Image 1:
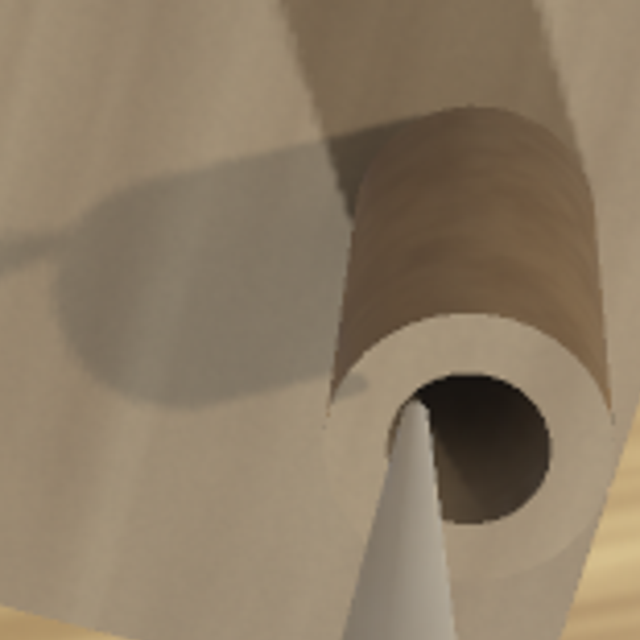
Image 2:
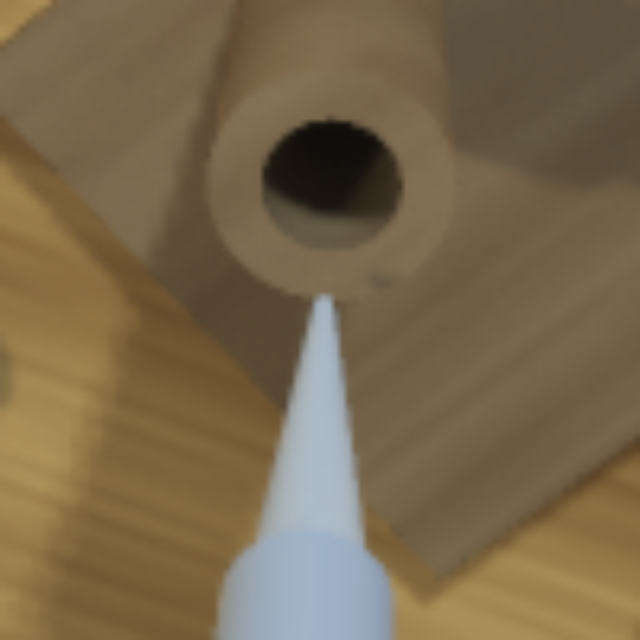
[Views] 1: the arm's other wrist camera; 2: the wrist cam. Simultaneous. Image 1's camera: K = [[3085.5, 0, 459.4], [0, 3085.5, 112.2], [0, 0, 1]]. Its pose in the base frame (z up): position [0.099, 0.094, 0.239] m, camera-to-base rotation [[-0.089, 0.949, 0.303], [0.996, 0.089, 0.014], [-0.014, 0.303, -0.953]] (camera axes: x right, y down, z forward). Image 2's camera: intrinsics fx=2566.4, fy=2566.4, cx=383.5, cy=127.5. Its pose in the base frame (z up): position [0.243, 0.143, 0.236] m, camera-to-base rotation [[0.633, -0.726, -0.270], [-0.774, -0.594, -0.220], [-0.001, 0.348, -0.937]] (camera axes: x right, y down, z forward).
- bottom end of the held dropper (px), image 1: (415, 413)
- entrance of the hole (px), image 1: (468, 449)
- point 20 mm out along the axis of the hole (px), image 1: (465, 583)
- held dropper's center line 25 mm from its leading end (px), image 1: (402, 589)
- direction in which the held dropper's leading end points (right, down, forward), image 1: [0.01, -0.30, 0.95]
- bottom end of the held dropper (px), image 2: (323, 305)
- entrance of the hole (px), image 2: (331, 186)
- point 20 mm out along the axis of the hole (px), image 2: (325, 290)
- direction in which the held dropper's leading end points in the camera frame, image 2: [0.00, -0.35, 0.94]
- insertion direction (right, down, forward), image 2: [0.00, -0.35, 0.94]
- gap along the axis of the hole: 7.6 mm
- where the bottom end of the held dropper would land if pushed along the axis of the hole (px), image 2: (325, 265)
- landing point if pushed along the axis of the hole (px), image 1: (418, 367)
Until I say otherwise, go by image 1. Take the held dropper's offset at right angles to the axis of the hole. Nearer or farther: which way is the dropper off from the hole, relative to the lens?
Nearer
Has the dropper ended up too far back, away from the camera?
No
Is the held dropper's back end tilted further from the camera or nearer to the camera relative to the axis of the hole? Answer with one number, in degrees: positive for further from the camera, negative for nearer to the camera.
0
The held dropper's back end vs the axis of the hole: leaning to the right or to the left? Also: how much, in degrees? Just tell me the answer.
0°
